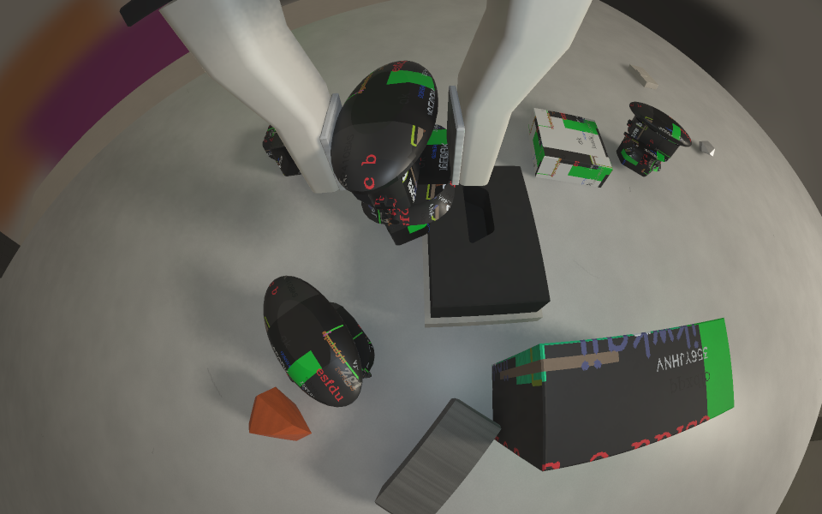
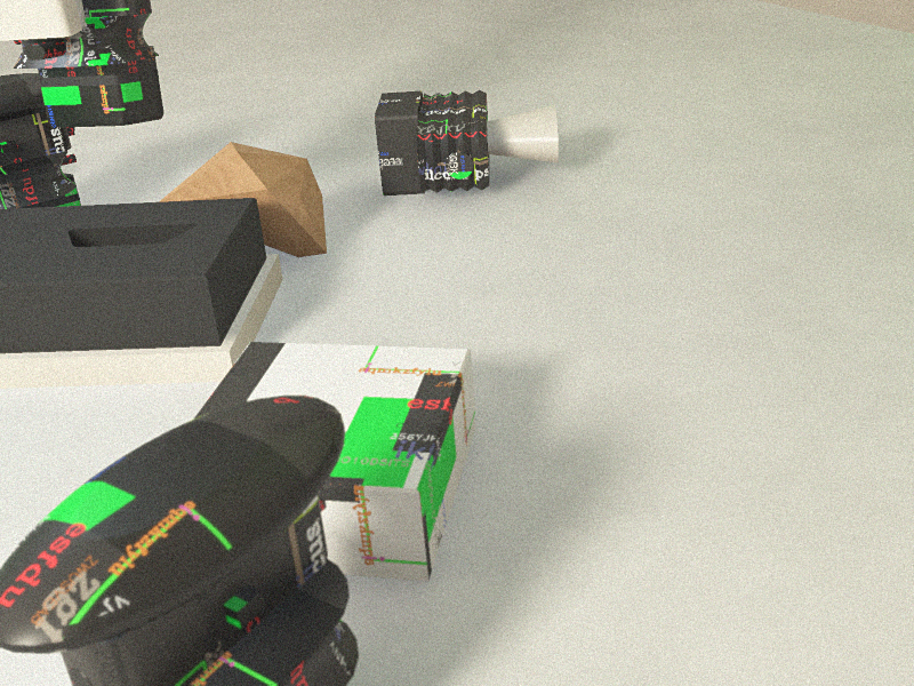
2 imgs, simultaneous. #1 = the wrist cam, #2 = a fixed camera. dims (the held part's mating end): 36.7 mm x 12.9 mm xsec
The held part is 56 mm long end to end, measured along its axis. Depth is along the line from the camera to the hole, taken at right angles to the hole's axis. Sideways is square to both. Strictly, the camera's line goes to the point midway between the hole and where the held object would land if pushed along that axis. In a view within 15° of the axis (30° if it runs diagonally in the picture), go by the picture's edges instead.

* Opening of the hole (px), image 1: (478, 209)
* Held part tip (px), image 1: (417, 207)
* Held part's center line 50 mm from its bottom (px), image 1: (385, 112)
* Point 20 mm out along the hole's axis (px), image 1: (484, 185)
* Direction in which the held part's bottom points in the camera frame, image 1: [0.20, 0.41, 0.89]
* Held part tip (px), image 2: (98, 123)
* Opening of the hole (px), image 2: (126, 235)
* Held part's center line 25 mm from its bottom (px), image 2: (82, 34)
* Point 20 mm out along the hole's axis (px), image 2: (109, 166)
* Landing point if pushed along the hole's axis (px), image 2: (116, 198)
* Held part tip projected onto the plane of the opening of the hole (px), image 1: (419, 235)
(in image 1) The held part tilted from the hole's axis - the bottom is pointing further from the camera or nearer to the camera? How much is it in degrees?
Further, 1 degree
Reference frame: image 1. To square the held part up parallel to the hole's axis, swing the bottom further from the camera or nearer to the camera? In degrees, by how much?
Nearer, 1 degree
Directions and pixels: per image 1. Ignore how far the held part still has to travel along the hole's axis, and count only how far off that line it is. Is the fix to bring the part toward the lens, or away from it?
Away from the lens, 18.5 mm.
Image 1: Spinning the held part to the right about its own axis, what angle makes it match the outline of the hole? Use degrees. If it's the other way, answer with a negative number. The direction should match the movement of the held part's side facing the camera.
9
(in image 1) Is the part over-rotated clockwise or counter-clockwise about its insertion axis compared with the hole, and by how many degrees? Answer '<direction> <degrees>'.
clockwise 9
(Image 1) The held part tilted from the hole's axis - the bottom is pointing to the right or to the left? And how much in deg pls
Right, 8 degrees
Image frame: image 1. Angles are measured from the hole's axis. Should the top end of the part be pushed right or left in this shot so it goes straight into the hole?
Right.
